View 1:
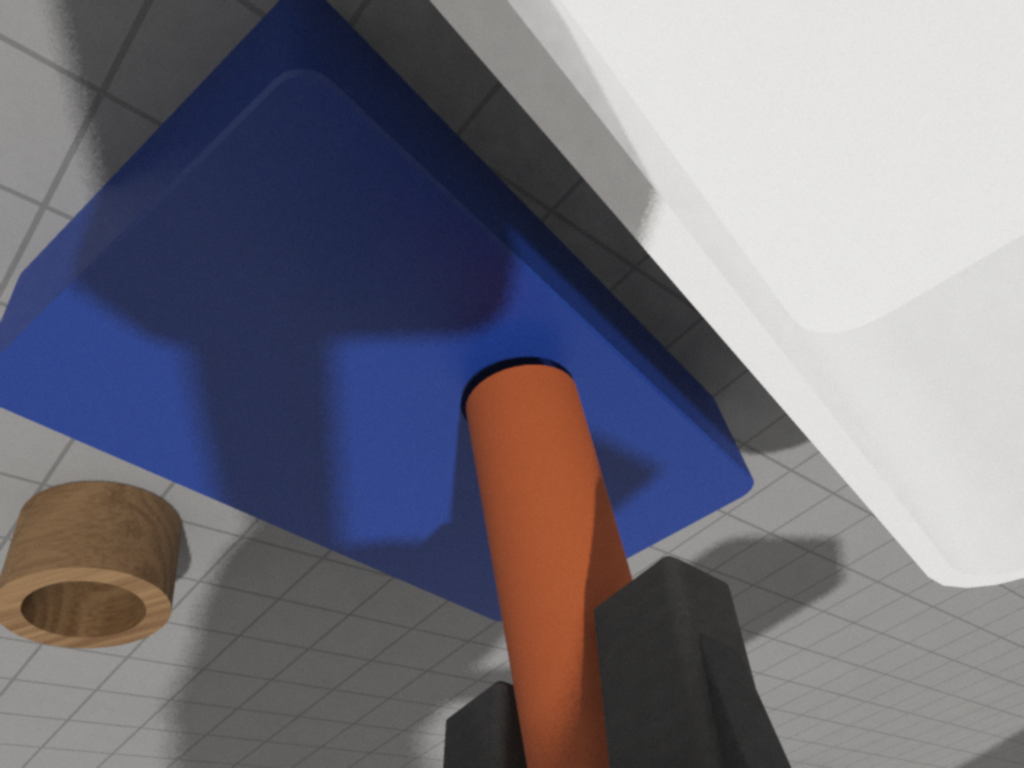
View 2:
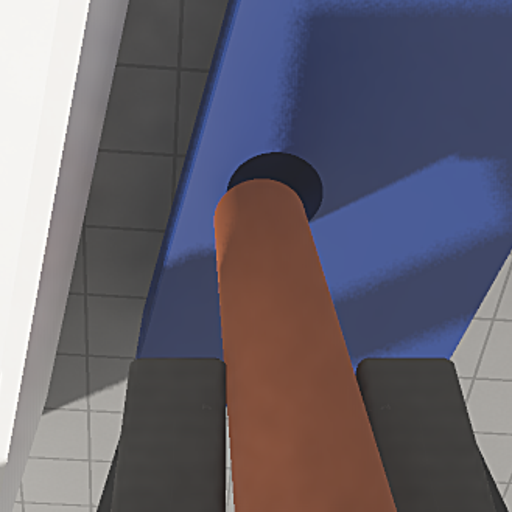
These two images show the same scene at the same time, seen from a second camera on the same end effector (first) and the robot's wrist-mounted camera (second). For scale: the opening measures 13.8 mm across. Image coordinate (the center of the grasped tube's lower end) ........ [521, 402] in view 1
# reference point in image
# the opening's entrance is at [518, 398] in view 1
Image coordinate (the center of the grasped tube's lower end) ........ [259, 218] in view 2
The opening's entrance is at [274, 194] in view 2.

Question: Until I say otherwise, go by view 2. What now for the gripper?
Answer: Tilt the grasped tube's back end 3.7° left and 2.0° away from the camera, pivoting on its leading end. Shift the grasped tube 2.4 mm right and 1.8 mm towards the camera. Then push it straight in.
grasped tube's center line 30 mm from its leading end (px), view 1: [582, 666]
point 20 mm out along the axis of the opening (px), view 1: [554, 543]
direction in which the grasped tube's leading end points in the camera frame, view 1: [-0.17, -0.77, 0.62]
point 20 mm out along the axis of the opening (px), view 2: [284, 285]
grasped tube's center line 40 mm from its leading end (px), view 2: [304, 461]
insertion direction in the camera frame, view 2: [0.00, -0.46, 0.89]
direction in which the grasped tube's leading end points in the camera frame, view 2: [-0.06, -0.42, 0.91]
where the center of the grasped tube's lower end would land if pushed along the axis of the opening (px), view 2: [258, 206]
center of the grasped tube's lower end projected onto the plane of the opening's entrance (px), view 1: [516, 381]
